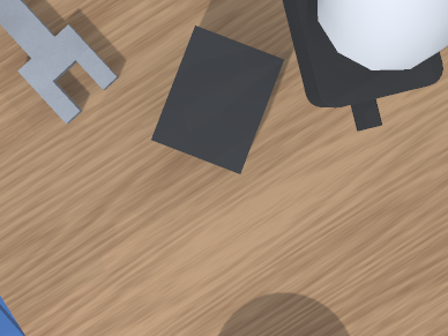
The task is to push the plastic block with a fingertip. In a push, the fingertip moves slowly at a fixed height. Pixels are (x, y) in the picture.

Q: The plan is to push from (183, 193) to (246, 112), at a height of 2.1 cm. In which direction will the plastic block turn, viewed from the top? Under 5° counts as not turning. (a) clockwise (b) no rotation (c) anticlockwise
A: c
